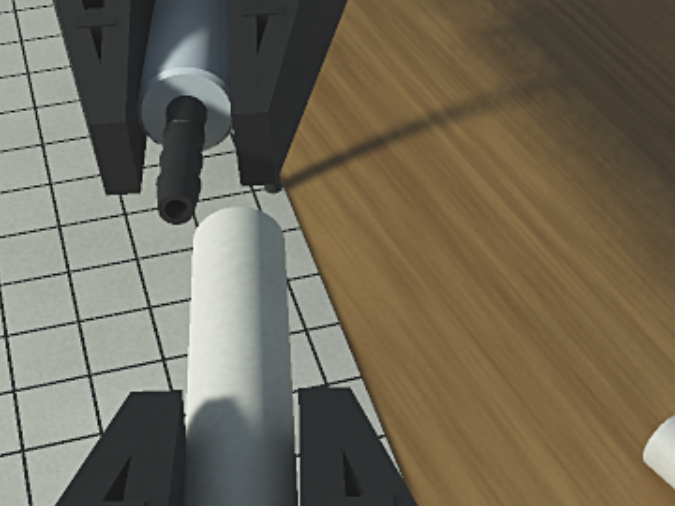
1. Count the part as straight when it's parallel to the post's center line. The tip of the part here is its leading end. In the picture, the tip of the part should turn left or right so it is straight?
right
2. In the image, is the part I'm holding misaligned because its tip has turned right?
No
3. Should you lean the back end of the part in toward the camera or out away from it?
toward
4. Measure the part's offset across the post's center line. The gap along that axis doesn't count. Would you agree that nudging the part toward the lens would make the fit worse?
Yes
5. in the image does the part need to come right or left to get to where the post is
left
